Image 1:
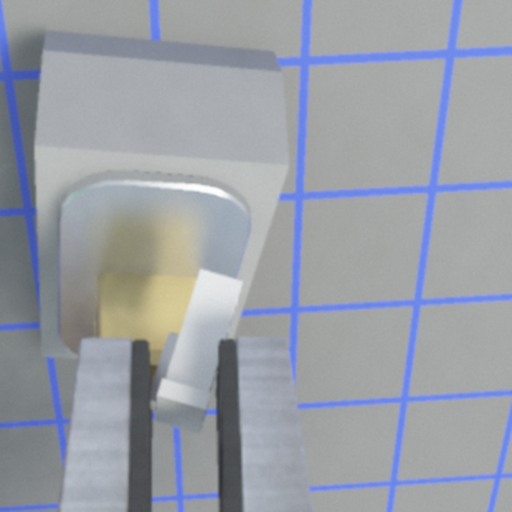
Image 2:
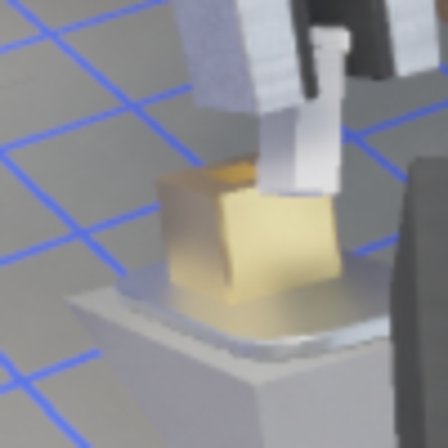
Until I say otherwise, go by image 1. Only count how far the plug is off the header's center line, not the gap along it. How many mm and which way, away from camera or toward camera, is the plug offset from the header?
28 mm toward the camera.
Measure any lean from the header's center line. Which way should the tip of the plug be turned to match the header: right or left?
Left
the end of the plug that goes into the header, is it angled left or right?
right
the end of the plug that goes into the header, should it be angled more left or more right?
left
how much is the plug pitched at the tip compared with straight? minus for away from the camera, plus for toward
+7.3°
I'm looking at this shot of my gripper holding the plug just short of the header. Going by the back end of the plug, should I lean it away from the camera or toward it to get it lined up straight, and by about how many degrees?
Toward the camera, 7.3°
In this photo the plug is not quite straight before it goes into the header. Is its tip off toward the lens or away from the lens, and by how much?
Toward the lens, 7.3°
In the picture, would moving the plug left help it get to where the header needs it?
Yes
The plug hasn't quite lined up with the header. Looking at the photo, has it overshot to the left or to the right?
It has overshot to the right.
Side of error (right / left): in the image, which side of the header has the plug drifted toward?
Right
